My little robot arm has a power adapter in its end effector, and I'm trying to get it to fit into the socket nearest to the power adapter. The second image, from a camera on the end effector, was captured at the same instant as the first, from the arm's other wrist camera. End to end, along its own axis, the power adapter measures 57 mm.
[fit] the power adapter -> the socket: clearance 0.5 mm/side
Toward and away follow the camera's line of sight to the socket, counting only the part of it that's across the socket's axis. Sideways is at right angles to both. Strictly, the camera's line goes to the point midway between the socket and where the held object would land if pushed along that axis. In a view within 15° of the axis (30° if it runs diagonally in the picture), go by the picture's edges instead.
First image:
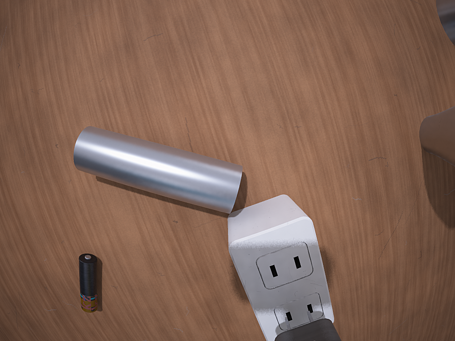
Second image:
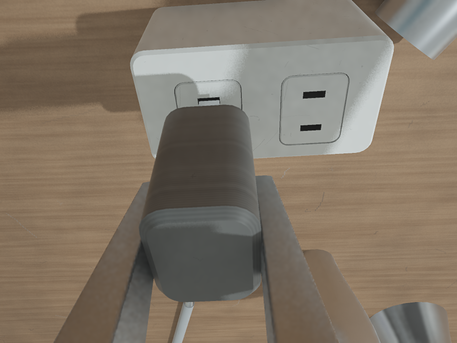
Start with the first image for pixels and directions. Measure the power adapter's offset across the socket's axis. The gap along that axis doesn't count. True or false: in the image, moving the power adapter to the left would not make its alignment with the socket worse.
False
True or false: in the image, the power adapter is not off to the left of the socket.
False
